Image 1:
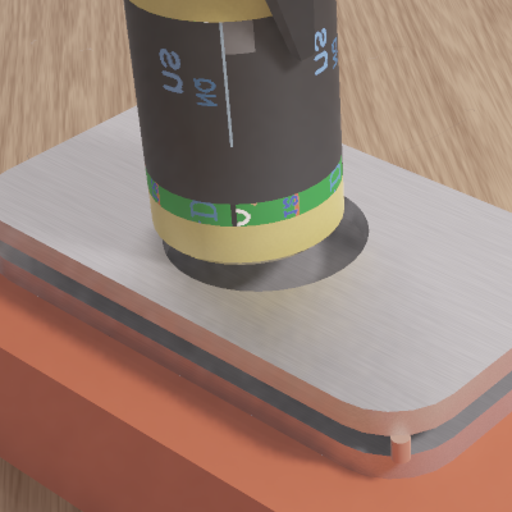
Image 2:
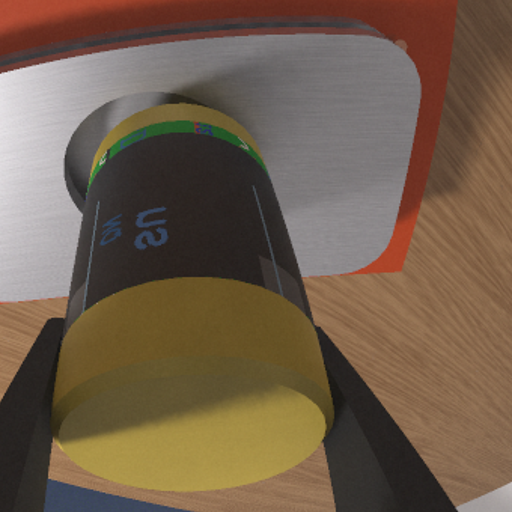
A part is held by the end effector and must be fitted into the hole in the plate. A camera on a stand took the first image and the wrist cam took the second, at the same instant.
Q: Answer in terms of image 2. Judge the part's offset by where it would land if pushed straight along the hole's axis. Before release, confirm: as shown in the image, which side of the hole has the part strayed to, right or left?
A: Right
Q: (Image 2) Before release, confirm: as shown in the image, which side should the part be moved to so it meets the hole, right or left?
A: Left
